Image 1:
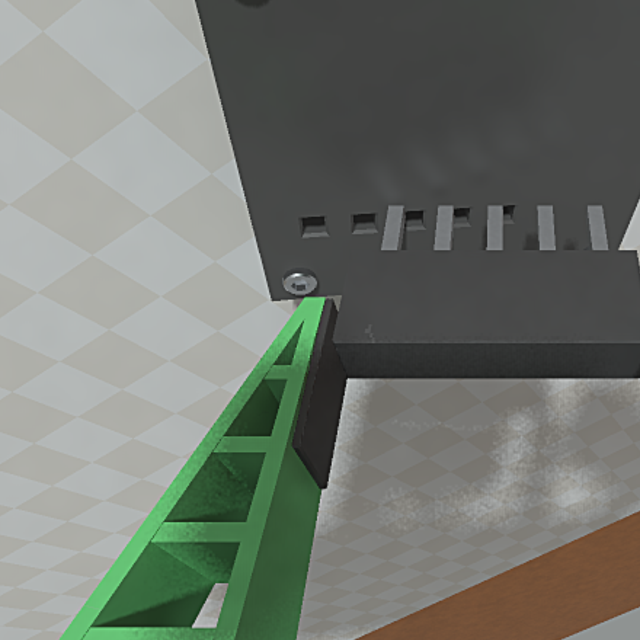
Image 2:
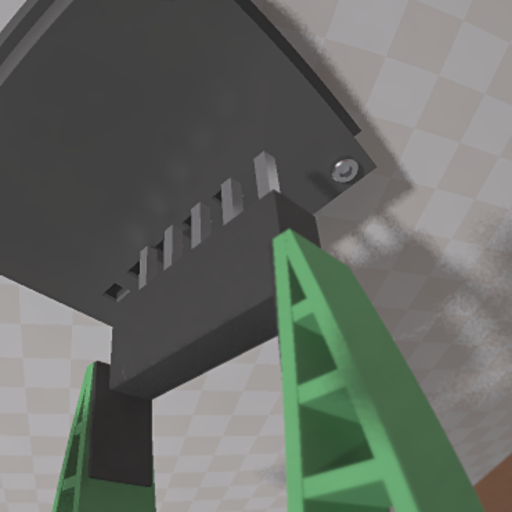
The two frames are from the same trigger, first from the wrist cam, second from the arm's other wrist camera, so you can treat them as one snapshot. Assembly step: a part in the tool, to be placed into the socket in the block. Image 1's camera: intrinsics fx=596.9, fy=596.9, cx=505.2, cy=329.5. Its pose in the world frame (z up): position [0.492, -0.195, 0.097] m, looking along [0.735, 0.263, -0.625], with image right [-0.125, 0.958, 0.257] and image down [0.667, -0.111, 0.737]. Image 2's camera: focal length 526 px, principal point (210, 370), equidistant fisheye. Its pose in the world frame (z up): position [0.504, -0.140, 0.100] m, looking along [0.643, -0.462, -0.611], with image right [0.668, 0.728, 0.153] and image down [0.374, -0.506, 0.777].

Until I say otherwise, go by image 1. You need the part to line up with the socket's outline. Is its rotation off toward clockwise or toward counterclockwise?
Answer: It's off toward counterclockwise.
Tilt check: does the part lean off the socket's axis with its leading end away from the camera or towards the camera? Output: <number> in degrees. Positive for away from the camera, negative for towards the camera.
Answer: +3
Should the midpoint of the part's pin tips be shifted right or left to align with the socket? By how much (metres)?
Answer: Left, 0.013 m
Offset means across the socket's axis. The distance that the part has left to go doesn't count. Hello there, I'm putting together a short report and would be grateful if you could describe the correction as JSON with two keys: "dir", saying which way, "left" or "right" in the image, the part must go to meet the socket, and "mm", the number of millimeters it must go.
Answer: {"dir": "left", "mm": 13}
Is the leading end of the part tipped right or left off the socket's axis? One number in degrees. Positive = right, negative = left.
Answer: +14
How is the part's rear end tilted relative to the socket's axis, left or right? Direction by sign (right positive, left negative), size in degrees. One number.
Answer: -14
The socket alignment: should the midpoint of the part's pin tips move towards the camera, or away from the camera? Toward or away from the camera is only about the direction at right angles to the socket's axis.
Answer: Away
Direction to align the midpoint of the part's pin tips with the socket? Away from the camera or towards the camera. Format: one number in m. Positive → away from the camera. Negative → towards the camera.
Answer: +0.001
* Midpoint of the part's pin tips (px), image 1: (495, 211)
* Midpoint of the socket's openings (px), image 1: (413, 220)
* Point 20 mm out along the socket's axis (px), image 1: (434, 313)
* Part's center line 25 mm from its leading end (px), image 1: (493, 335)
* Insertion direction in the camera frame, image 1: [-0.25, -0.79, 0.56]
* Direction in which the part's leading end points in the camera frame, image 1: [0.00, -0.80, 0.60]
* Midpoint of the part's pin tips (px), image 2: (200, 208)
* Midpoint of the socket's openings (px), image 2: (167, 247)
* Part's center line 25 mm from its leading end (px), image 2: (204, 329)
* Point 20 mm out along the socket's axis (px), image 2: (186, 321)
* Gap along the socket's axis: 0.004 m
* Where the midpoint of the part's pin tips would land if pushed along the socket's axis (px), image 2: (195, 194)
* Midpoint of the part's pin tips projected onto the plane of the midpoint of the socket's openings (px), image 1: (489, 193)
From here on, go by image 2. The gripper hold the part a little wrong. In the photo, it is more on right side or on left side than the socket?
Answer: Right side
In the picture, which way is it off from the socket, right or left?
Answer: right
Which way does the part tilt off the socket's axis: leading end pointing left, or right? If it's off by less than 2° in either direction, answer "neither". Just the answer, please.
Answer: Right
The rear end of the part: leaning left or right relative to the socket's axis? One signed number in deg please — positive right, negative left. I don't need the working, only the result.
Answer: -12
